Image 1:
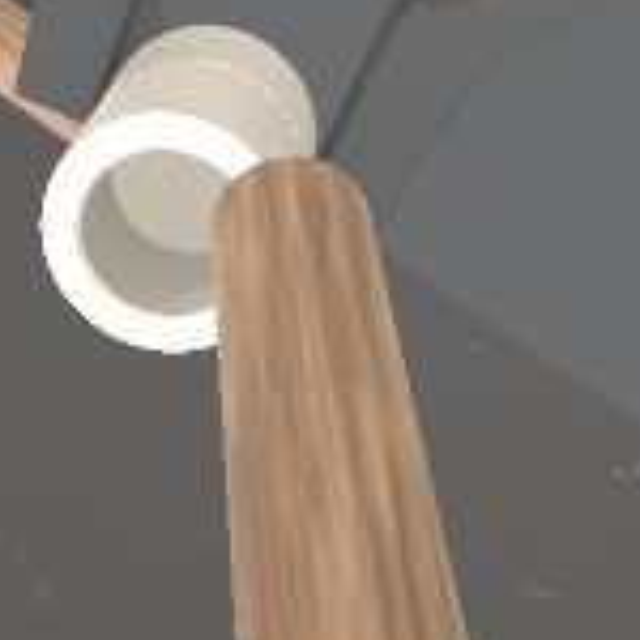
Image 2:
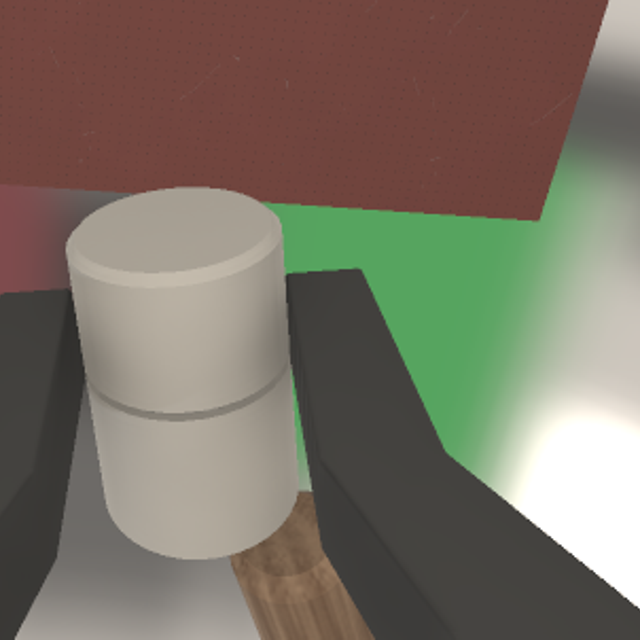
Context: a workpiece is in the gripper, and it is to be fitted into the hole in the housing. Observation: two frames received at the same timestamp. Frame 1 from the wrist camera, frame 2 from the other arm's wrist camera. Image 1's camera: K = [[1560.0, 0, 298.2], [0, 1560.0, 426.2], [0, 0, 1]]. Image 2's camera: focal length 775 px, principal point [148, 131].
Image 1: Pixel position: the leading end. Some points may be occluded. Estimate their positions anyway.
[289, 218]
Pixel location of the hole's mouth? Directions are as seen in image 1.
[166, 236]
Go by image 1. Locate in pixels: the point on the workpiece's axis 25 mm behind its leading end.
[310, 363]
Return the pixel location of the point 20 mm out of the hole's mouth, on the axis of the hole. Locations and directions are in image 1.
[132, 317]
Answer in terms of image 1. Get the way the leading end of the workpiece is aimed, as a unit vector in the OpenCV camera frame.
[-0.08, -0.60, 0.80]
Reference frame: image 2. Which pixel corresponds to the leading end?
[286, 531]
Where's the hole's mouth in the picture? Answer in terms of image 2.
[200, 479]
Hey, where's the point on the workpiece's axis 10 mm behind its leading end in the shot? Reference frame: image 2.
[306, 587]
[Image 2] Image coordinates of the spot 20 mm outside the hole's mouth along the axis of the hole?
[213, 596]
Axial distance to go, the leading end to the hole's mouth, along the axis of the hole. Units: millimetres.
2 mm
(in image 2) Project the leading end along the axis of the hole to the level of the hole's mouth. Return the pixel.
[286, 521]
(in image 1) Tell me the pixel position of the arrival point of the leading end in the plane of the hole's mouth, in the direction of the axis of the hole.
[290, 213]
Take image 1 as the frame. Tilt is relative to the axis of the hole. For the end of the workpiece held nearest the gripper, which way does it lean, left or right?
right
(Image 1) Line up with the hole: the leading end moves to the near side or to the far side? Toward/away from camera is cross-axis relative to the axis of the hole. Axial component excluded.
far side
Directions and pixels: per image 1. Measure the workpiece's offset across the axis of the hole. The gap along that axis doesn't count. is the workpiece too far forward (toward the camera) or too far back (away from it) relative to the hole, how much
too far forward, 7 mm
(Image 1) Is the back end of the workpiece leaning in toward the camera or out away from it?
away
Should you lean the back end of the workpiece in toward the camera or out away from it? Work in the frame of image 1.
toward
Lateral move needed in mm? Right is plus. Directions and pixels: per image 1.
-11 mm
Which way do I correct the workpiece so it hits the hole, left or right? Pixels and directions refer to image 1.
left
